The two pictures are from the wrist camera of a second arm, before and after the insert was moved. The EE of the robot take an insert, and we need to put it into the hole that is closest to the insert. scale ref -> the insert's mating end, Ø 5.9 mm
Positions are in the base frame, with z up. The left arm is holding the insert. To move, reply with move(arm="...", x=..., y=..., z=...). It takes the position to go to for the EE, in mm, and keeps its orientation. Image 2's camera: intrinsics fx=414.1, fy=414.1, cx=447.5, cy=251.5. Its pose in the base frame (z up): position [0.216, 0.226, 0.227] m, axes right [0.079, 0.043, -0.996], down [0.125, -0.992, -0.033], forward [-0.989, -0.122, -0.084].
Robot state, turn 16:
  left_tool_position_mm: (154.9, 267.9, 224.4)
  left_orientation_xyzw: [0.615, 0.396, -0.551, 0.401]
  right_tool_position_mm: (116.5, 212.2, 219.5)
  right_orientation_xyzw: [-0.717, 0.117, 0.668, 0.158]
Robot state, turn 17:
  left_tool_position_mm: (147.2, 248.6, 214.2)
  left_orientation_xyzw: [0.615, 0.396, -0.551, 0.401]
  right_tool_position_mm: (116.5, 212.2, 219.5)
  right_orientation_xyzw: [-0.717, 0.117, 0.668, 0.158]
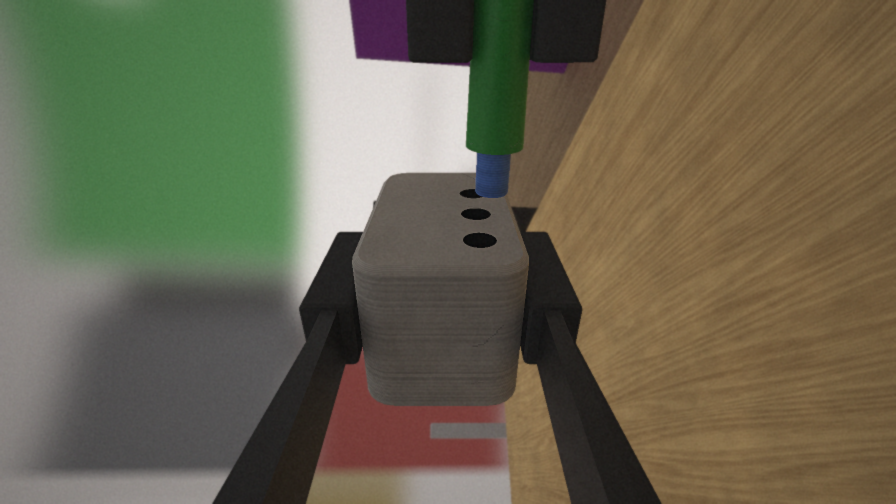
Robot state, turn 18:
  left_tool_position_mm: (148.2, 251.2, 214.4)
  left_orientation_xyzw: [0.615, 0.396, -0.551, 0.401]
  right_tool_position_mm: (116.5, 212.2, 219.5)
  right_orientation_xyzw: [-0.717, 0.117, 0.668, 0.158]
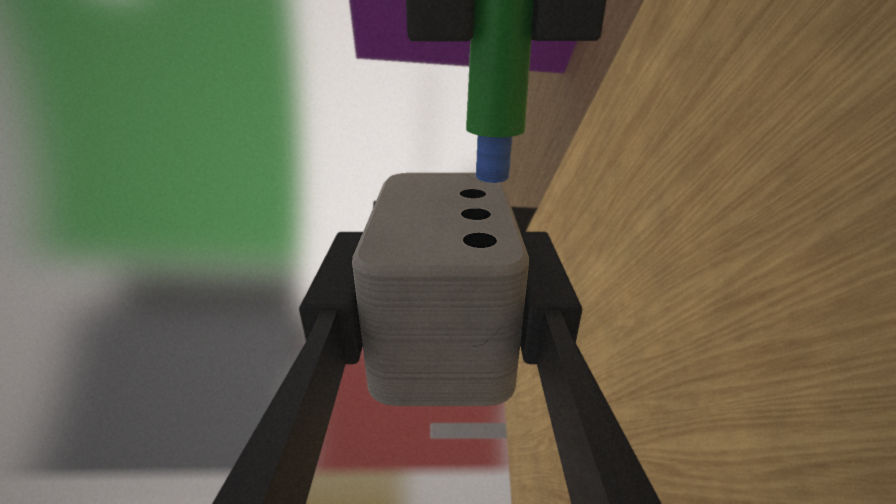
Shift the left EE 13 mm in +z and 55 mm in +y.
move(arm="left", x=148.2, y=306.2, z=227.4)
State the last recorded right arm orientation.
[-0.717, 0.117, 0.668, 0.158]
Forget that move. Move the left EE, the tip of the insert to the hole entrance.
move(arm="left", x=147.1, y=239.7, z=215.9)
